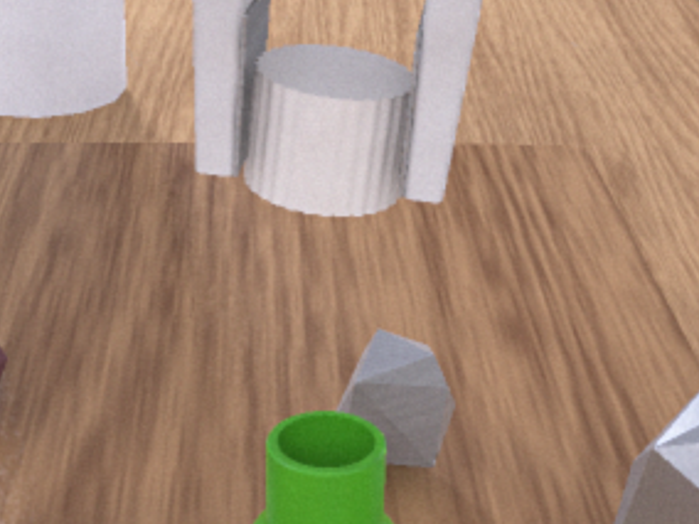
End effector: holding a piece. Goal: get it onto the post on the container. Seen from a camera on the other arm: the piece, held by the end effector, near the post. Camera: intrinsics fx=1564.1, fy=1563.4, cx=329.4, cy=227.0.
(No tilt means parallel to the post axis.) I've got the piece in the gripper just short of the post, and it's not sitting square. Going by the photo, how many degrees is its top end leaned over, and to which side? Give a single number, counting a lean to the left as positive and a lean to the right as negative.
-6°
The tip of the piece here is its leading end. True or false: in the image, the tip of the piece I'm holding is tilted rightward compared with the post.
False
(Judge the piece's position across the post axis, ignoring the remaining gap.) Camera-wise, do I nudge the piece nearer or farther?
nearer
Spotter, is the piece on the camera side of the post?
No
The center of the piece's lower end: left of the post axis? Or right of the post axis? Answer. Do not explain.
left
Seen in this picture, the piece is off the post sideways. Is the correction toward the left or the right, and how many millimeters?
Toward the right, 1 mm
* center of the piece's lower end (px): [321, 183]
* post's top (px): [326, 440]
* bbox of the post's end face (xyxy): [266, 409, 386, 473]
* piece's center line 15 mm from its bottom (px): [335, 80]
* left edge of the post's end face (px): [266, 439]
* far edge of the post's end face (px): [326, 409]
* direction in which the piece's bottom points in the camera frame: [-0.12, 0.90, 0.42]
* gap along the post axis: 33 mm
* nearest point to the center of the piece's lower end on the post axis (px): [331, 223]
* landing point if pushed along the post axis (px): [317, 391]
